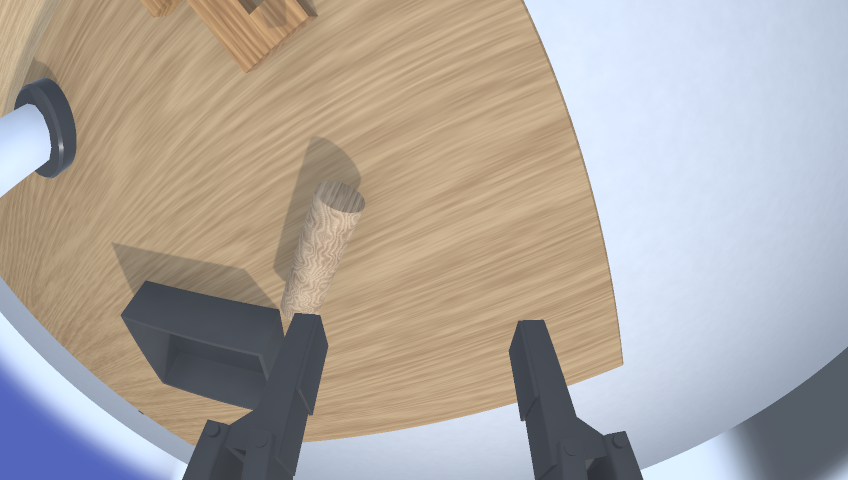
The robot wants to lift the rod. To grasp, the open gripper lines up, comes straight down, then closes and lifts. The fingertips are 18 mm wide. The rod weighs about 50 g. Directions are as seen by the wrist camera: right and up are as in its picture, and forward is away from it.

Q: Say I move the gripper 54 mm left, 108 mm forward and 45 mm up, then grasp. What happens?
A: It's held firmly, and lifts cleanly.

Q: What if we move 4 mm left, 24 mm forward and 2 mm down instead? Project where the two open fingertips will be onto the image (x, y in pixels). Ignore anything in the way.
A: (330, 321) and (490, 326)

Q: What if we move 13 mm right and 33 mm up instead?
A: (357, 240) and (549, 245)

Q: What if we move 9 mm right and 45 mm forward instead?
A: (367, 308) and (507, 311)

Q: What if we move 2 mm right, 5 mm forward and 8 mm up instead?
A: (332, 306) and (515, 310)

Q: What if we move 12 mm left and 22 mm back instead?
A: (269, 345) and (492, 357)

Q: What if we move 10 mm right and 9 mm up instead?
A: (352, 308) and (541, 311)

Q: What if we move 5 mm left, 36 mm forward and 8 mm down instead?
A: (337, 327) and (483, 332)
